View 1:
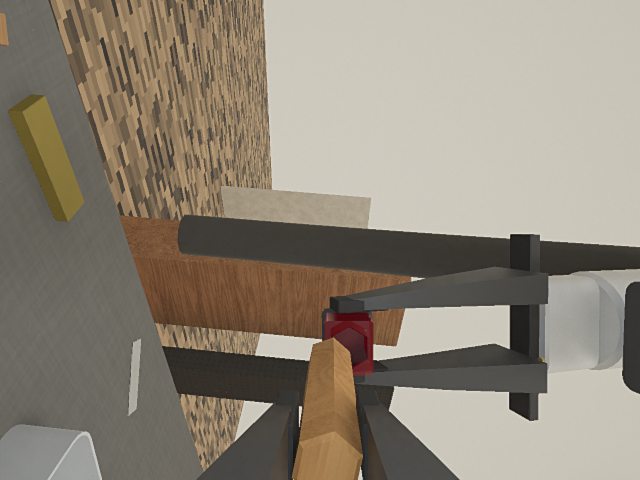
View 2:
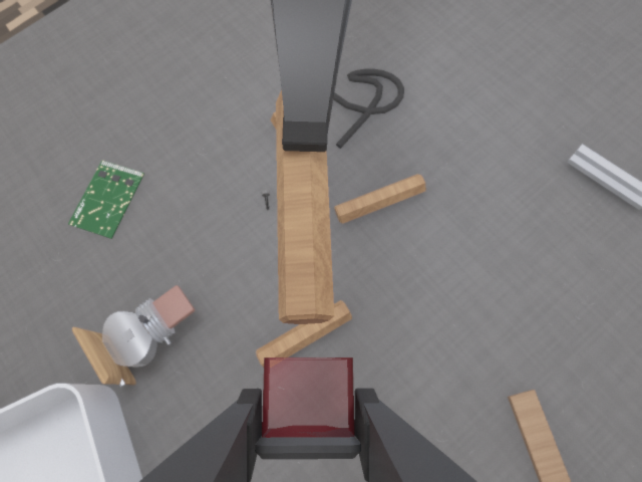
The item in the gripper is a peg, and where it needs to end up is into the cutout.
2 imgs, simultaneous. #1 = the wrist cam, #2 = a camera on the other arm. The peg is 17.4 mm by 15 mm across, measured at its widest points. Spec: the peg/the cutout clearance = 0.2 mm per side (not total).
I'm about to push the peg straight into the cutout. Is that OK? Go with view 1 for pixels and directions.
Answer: No. Swing the peg's tail end 2 degrees nearer to the camera, pivoting on its tip. Twist it 12 degrees anticlockwise, as seen from its tail end. Shift the peg 8.5 mm to the right. Then guide it straight in.
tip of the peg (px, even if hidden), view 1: [329, 357]
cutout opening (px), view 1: [349, 348]
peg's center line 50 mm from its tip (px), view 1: [328, 413]
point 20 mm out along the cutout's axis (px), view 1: [351, 362]
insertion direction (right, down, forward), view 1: [0.02, -0.03, 1.00]
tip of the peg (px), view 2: [306, 321]
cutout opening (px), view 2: [308, 358]
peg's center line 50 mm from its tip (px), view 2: [301, 171]
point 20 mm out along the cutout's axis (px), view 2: [309, 287]
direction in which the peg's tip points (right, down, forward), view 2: [0.04, 0.96, -0.28]
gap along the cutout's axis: 11.2 mm
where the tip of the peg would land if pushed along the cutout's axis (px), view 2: [306, 359]
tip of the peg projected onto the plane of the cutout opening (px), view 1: [329, 350]
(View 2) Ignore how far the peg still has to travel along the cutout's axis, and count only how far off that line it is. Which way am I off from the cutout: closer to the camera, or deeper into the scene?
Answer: Deeper into the scene.
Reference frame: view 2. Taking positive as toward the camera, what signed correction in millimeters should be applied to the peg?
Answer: +8.5 mm
